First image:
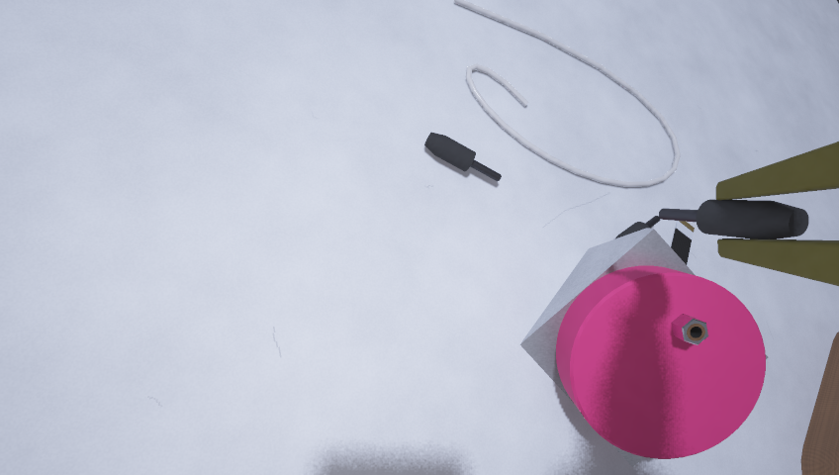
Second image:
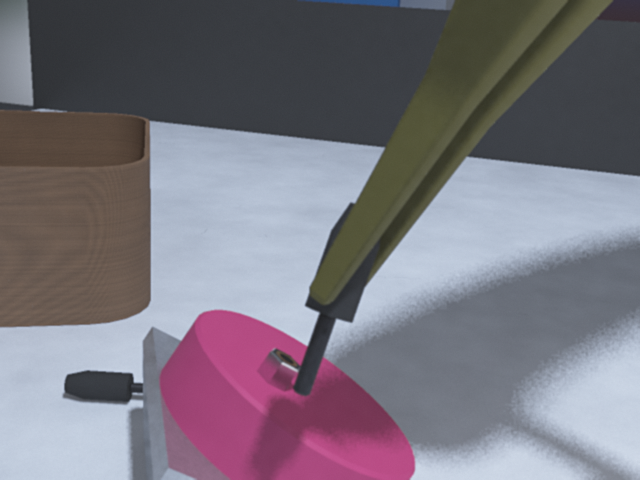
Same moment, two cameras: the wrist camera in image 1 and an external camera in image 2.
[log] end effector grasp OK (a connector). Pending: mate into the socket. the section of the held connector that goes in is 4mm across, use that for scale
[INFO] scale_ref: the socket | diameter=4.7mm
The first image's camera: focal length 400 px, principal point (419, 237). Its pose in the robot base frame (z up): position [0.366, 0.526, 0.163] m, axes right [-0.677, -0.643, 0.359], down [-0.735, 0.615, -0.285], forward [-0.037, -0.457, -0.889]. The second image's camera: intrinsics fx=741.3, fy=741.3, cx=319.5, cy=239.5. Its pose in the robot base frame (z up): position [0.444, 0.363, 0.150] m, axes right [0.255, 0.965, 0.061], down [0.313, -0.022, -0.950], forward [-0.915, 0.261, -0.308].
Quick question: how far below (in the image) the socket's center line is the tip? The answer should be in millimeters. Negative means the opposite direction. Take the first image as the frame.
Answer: -38.8
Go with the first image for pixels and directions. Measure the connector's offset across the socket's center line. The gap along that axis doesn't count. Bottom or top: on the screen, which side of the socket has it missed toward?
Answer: top
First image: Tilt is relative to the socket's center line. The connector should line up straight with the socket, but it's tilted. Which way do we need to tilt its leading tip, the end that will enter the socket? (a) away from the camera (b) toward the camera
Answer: a
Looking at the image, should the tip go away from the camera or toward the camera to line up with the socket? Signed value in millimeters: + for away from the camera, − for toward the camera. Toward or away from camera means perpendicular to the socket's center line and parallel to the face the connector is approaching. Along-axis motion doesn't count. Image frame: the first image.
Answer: 32.9
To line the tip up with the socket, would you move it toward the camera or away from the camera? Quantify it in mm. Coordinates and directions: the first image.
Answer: away, 32.9 mm
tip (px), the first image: (661, 213)
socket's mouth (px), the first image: (695, 332)
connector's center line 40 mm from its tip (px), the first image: (789, 221)
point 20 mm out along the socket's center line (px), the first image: (734, 350)
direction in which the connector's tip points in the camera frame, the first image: [-0.25, -0.11, 0.96]
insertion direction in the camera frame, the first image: [0.03, -0.08, 1.00]
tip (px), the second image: (300, 393)
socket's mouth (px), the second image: (286, 358)
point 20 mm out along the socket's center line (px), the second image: (326, 301)
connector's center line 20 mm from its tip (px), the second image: (331, 305)
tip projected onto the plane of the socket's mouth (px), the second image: (274, 430)
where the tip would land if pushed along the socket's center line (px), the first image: (647, 213)
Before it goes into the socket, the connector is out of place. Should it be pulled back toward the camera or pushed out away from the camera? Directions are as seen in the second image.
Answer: Pushed out
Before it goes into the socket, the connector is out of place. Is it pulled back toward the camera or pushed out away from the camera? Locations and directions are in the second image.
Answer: Pulled back
